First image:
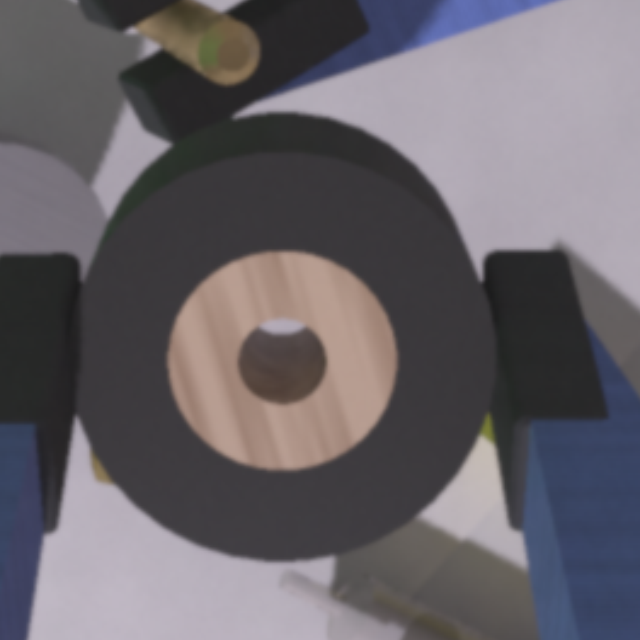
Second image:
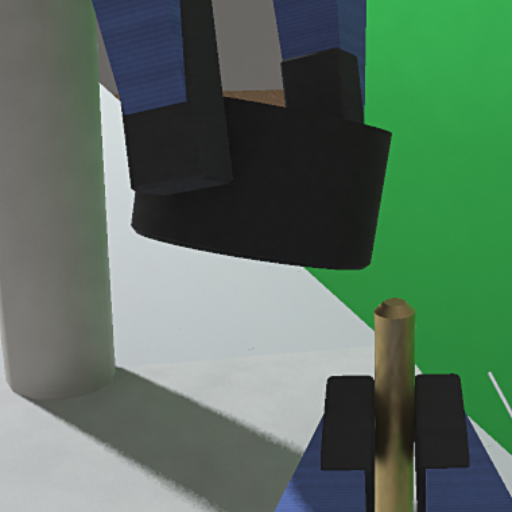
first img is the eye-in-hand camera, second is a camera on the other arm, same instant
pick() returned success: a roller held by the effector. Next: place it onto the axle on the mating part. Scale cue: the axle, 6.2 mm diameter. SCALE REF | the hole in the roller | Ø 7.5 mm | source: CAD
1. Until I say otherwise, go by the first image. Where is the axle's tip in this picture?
(233, 55)
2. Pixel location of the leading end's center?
(282, 296)
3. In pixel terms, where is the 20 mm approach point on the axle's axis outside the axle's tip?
(299, 94)
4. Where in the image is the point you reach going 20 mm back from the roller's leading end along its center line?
(282, 359)
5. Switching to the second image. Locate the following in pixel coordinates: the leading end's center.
(252, 249)
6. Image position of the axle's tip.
(394, 302)
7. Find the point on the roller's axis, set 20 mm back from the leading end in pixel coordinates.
(272, 116)
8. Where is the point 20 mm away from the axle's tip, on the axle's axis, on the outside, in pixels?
(395, 169)
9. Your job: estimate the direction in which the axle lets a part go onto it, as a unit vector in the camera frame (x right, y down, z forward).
[-0.01, 0.91, 0.40]
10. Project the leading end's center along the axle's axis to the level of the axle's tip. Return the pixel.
(254, 284)
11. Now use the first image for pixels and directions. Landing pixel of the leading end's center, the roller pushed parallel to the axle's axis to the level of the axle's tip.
(263, 279)
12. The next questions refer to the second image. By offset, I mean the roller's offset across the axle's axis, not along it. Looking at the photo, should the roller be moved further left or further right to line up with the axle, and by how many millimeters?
Further right, 21 mm
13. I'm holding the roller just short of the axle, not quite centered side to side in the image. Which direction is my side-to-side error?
Leftward.
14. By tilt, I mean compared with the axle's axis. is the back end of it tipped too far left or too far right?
right
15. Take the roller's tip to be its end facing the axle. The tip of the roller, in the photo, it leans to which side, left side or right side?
left
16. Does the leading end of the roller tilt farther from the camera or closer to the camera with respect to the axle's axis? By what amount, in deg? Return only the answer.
Closer, 15 degrees
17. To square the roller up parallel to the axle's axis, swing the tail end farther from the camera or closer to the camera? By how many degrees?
Closer, 15 degrees
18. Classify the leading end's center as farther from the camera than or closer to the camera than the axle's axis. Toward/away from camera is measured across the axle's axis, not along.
Farther
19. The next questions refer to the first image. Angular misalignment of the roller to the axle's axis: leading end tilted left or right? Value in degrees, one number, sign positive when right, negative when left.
18
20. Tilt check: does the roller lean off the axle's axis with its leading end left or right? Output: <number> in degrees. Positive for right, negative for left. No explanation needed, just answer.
18
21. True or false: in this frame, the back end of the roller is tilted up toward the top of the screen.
True
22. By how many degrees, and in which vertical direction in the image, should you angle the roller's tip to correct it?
2° up
